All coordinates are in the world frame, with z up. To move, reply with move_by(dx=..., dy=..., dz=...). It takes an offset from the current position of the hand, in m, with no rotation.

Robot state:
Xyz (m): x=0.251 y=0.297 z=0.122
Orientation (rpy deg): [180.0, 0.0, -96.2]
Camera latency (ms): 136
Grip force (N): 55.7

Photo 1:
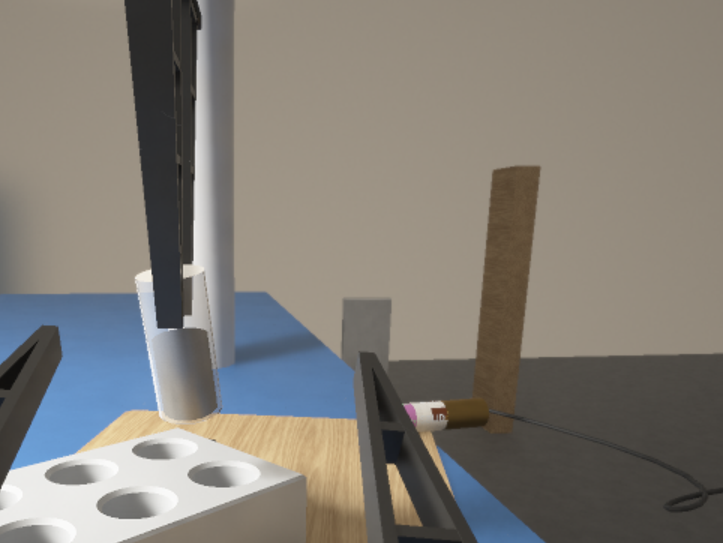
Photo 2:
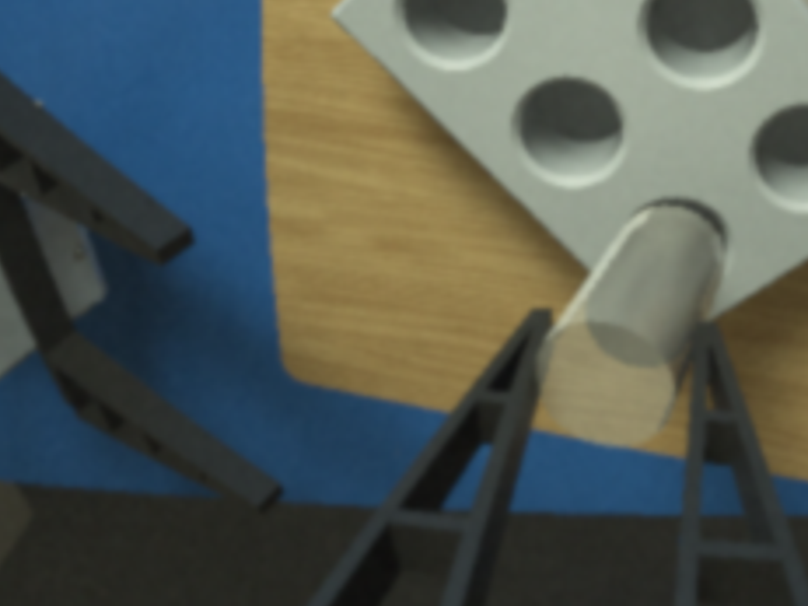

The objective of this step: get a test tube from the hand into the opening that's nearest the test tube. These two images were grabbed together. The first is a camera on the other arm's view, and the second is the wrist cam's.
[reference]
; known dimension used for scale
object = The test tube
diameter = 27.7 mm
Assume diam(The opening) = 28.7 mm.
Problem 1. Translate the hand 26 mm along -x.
move_by(dx=-0.026, dy=0.000, dz=0.000)
